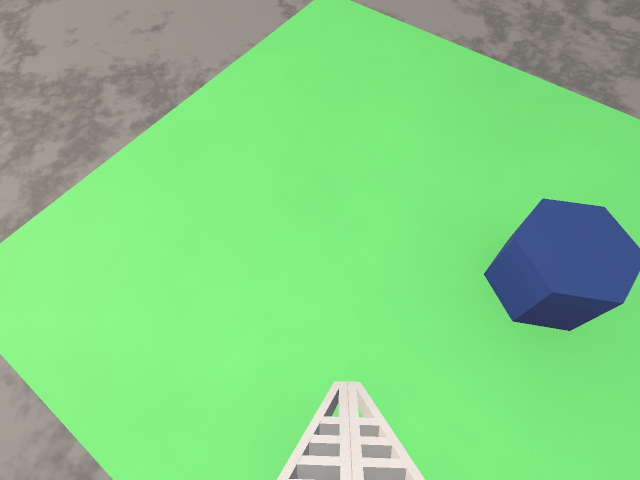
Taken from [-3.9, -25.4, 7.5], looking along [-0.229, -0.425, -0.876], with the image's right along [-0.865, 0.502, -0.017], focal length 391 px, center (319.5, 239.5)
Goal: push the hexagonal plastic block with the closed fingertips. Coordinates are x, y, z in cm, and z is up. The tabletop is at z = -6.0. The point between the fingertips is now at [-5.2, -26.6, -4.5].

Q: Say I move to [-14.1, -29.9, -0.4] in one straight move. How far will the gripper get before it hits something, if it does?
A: All the way
